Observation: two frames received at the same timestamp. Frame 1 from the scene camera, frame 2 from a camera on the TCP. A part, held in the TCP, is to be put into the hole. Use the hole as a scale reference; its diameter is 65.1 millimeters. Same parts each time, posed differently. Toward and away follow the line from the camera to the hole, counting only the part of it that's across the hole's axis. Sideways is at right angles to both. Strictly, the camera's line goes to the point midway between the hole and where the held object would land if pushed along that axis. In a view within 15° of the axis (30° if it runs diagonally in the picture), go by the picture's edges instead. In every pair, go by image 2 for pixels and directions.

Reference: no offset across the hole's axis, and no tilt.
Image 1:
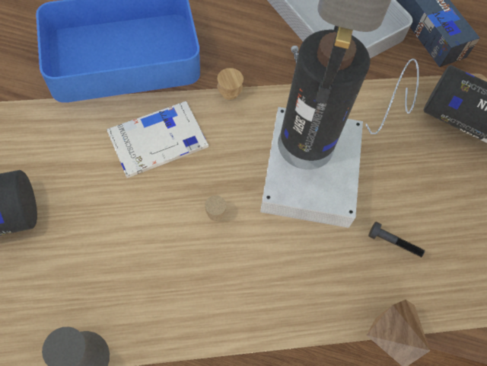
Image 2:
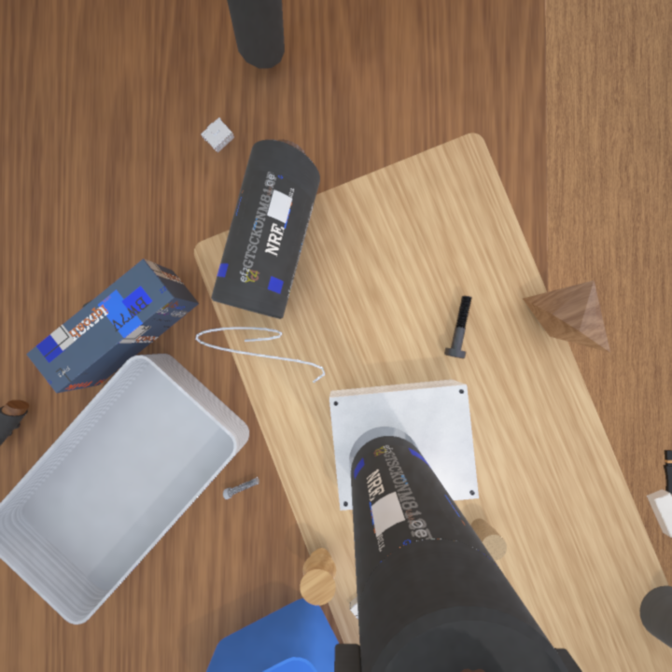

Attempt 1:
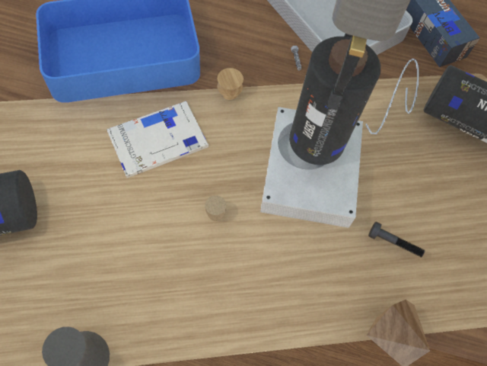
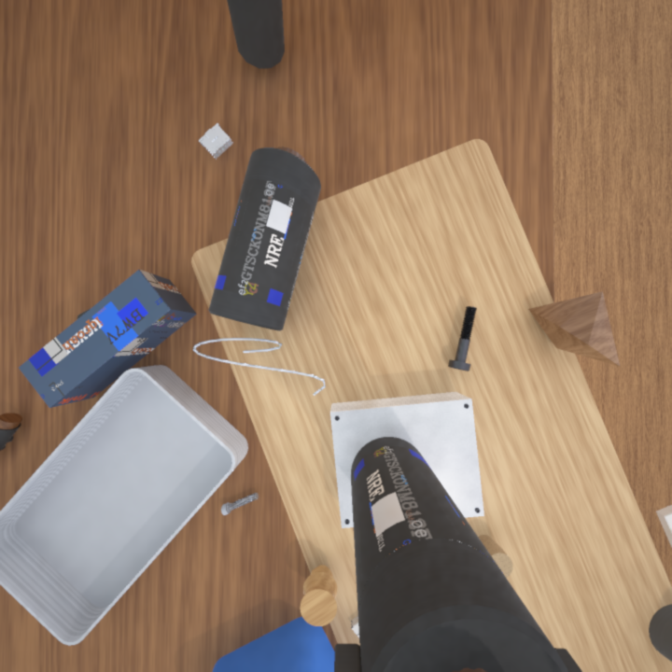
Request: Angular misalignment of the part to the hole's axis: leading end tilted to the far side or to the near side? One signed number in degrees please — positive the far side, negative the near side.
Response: 0
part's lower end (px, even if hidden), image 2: x=388, y=474
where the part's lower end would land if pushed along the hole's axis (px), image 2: x=386, y=467
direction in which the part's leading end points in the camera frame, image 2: [0.02, 0.02, 1.00]

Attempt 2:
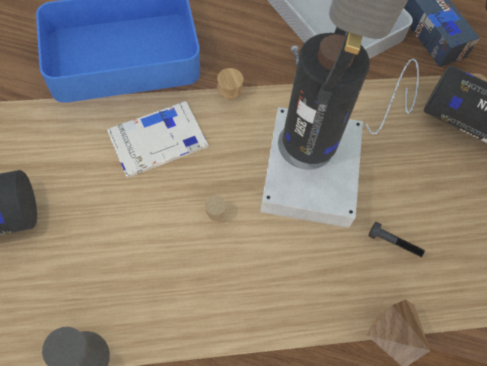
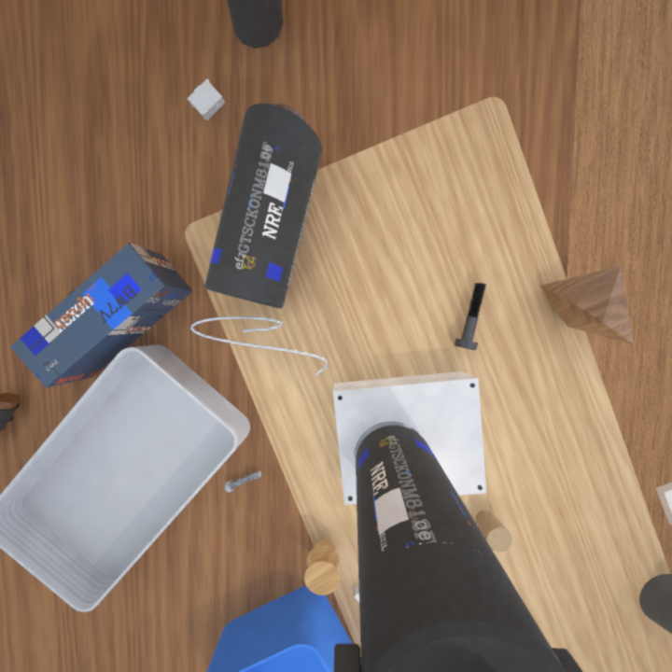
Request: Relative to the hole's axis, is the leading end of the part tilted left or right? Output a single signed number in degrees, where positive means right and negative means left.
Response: 2
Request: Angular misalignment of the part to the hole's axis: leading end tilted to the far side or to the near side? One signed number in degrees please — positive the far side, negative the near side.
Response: 0
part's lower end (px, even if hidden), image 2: x=393, y=461
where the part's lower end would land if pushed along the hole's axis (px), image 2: x=391, y=454
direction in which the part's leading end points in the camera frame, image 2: [0.05, -0.07, 1.00]

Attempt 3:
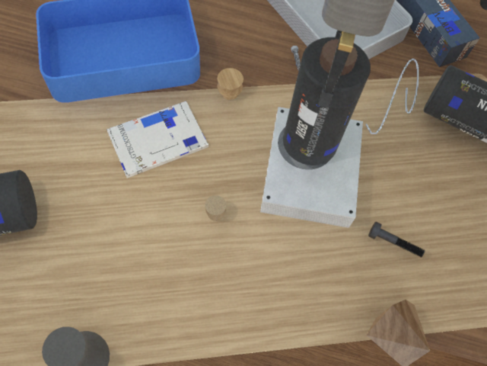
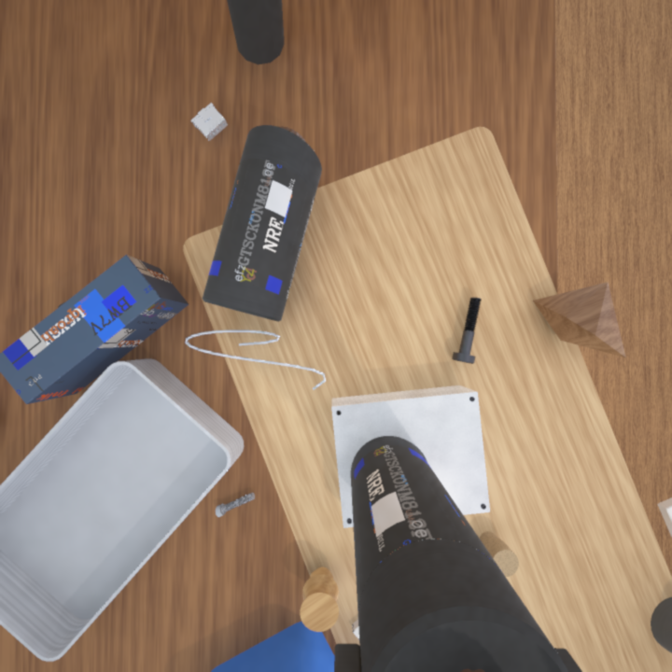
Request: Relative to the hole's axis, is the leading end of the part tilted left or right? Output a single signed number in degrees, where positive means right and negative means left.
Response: 2
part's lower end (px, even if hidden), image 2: x=388, y=472
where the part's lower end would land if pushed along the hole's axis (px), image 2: x=388, y=471
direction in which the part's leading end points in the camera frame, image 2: [0.02, 0.01, 1.00]

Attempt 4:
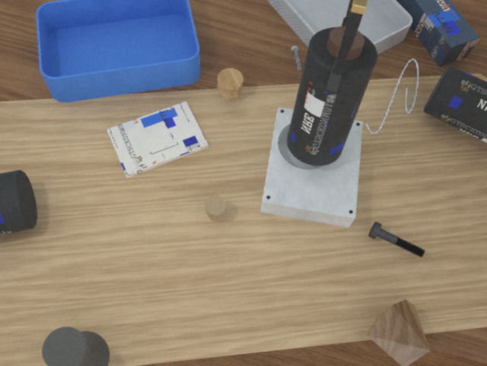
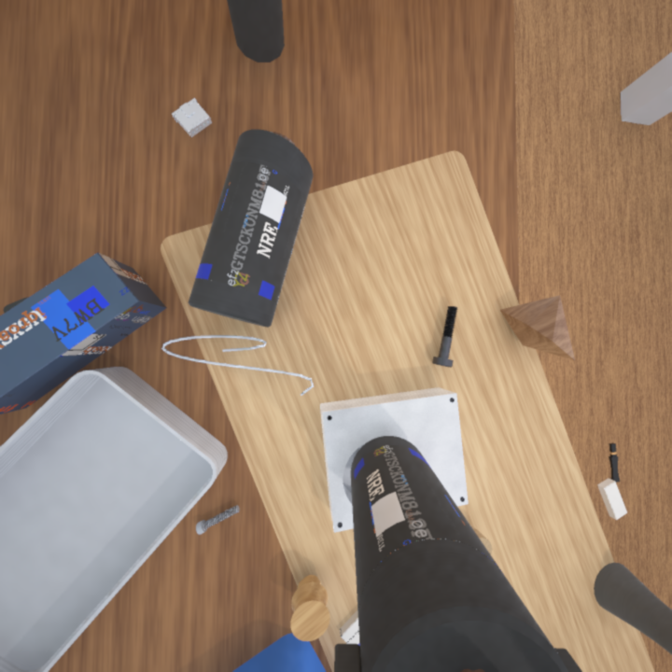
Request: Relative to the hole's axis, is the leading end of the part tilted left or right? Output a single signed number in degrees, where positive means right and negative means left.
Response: 8
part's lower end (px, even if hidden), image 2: x=388, y=472
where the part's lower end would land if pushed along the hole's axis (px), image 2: x=384, y=466
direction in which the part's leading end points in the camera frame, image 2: [0.02, 0.01, 1.00]
